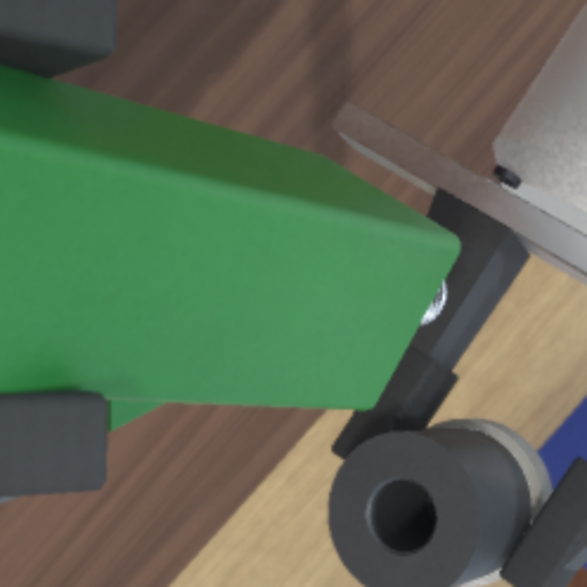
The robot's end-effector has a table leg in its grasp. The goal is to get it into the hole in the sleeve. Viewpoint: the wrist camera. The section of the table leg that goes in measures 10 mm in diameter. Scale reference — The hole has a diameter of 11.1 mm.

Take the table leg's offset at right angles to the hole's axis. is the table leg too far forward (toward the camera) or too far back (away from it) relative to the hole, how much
too far forward, 9.6 mm

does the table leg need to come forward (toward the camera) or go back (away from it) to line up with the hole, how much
back, 9.6 mm

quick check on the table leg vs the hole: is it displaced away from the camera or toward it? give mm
toward the camera, 9.6 mm

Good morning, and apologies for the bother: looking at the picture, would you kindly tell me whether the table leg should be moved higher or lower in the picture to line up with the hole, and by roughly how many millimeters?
Lower, by 32.9 mm

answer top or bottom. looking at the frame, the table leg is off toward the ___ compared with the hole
top
